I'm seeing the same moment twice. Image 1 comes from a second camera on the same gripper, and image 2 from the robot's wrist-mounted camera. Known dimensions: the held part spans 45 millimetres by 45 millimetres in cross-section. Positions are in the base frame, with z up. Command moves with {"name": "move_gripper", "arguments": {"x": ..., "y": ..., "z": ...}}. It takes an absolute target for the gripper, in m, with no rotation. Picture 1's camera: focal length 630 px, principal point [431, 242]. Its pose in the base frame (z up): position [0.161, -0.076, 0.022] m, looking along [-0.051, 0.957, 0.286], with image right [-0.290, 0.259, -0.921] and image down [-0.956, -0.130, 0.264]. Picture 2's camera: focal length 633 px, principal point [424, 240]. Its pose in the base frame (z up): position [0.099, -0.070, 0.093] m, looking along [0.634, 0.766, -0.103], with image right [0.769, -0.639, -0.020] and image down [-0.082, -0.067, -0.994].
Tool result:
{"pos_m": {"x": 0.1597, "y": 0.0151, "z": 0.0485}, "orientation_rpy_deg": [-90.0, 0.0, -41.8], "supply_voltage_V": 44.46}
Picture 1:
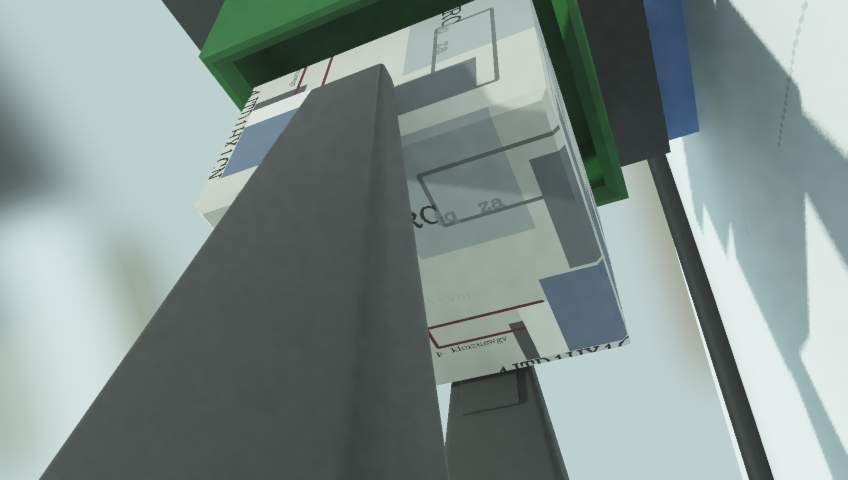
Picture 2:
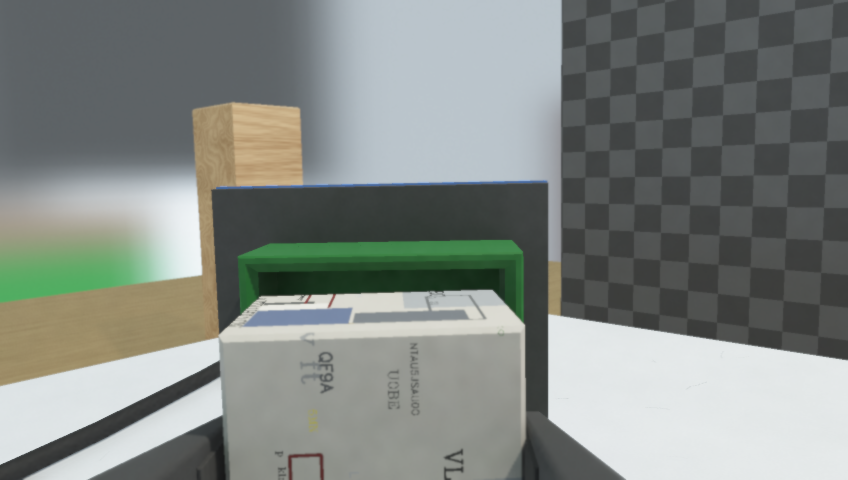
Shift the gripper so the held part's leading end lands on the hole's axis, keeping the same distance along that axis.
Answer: {"name": "move_gripper", "arguments": {"x": 0.1597, "y": 0.0151, "z": 0.0490}}
